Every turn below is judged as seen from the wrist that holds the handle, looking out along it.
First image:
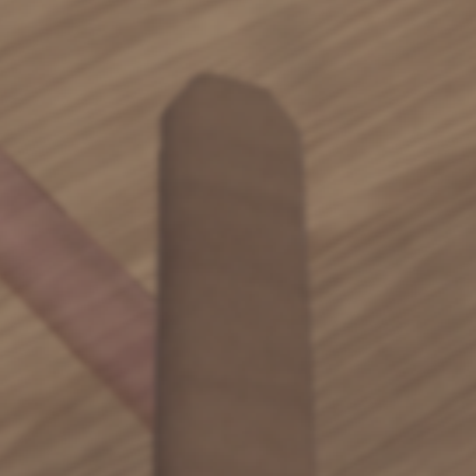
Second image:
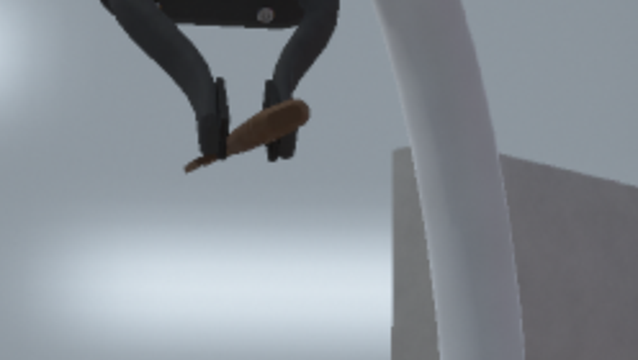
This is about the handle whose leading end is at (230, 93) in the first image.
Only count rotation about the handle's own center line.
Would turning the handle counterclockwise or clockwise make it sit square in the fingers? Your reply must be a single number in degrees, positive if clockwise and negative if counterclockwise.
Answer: -24
